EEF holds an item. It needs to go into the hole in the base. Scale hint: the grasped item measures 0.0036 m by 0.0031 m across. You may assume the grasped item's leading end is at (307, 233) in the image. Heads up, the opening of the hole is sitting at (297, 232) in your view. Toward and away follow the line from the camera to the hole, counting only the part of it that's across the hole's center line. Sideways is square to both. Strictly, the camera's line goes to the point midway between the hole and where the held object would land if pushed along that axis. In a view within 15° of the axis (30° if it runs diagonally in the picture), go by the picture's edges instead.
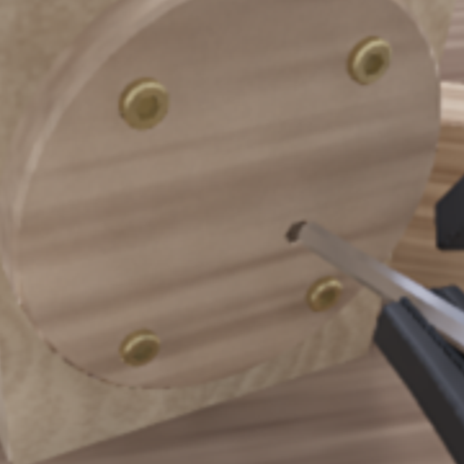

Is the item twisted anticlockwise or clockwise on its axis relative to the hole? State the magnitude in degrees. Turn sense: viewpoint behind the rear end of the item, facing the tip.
Hard to tell from this view: somewhere between 11 degrees clockwise and 25 degrees anticlockwise. I'd look again from closer, or from another side.
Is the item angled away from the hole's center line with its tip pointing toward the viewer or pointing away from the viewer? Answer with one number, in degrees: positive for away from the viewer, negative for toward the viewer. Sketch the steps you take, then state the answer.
If it were straight, the item would be seen about 49° from end-on
It's seen about 38° from end-on
Its rear end leans 49 - 38 = 11° toward the viewer, so its tip points away from the viewer
Final answer: 11
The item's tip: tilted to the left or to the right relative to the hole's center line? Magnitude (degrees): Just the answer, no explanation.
Left, 8 degrees
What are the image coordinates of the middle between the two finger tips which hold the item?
(411, 309)
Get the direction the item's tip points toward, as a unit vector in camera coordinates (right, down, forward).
[-0.42, -0.44, 0.79]
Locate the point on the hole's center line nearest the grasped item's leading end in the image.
(307, 243)
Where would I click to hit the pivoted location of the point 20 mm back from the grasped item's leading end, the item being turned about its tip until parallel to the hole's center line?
(392, 322)
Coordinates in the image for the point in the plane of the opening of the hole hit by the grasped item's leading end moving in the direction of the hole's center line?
(297, 223)
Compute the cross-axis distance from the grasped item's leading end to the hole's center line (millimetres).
1.7 mm
